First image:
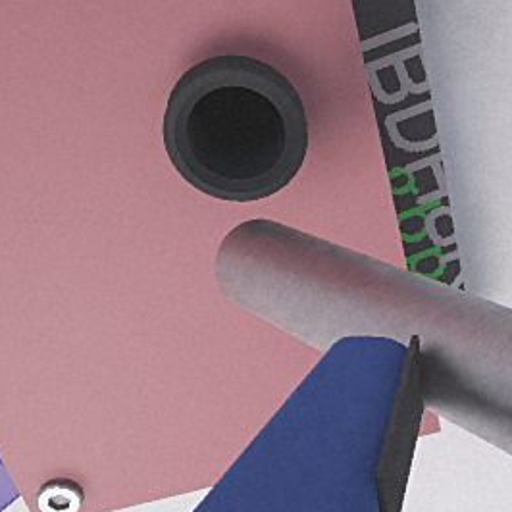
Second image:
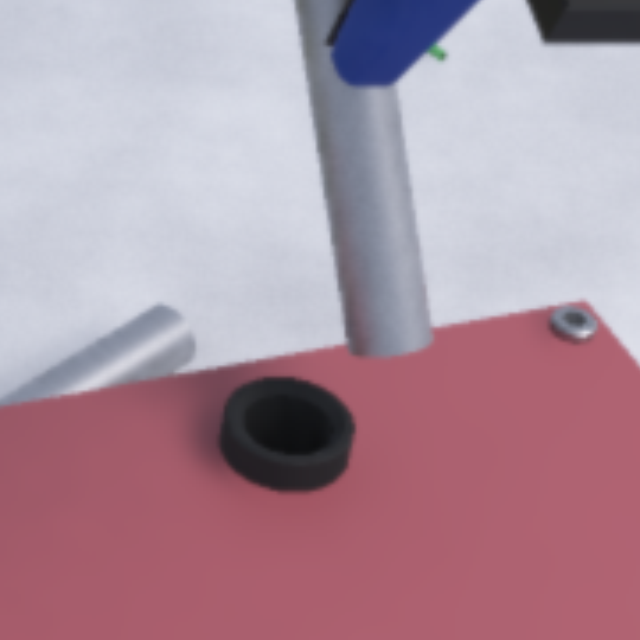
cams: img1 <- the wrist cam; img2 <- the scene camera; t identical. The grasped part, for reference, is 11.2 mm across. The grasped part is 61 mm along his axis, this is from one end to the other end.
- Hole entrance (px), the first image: (236, 137)
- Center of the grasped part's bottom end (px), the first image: (258, 264)
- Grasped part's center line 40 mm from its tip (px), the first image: (459, 355)
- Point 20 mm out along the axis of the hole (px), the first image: (232, 198)
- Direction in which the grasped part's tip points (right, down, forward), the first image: [-0.63, -0.26, 0.73]
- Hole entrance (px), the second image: (289, 417)
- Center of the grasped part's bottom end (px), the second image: (390, 344)
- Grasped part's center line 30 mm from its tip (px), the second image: (357, 121)
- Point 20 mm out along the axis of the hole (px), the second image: (312, 301)
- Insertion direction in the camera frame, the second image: [-0.04, 0.77, 0.63]
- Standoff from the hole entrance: 11 mm
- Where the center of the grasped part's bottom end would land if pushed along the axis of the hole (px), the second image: (376, 404)
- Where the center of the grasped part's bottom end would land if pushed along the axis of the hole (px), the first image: (258, 228)
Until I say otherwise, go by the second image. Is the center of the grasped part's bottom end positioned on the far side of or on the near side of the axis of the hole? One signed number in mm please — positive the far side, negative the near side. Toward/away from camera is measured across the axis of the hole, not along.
6
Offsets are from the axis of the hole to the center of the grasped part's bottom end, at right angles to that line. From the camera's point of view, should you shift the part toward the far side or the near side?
The near side
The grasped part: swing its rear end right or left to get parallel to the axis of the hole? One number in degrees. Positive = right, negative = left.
20
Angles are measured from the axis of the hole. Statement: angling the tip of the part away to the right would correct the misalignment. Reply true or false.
false
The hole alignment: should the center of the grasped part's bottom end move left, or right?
Left
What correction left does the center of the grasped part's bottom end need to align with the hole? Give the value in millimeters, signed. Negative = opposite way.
11
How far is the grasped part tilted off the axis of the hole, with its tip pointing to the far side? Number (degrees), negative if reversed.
-22
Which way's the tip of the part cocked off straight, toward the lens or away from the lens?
Toward
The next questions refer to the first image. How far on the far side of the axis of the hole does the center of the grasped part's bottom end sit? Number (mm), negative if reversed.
12
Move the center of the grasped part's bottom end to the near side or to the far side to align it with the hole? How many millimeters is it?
Near side, 12 mm
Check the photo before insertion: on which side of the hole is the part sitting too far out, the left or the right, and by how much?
The right, 3 mm
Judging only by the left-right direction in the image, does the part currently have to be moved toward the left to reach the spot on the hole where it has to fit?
Yes
